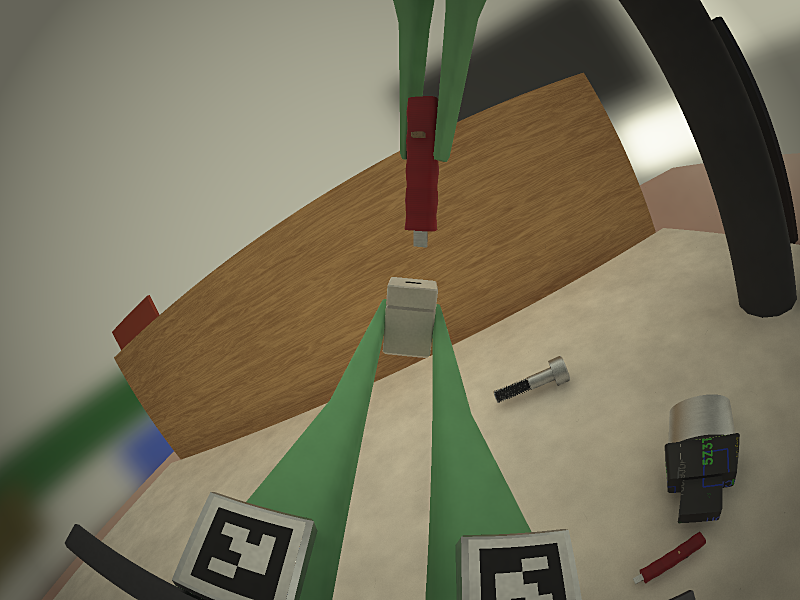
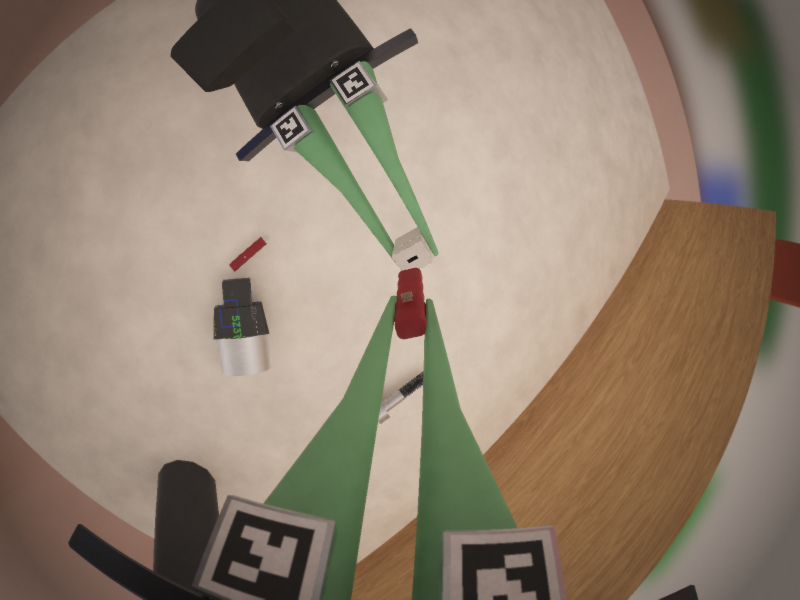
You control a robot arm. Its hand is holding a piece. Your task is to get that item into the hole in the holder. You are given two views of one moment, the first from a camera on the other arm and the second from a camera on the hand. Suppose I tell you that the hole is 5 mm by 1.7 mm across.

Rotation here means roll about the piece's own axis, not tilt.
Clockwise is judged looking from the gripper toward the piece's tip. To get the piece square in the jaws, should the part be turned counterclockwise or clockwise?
clockwise
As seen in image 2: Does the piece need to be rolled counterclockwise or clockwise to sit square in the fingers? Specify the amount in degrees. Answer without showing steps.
18 degrees clockwise
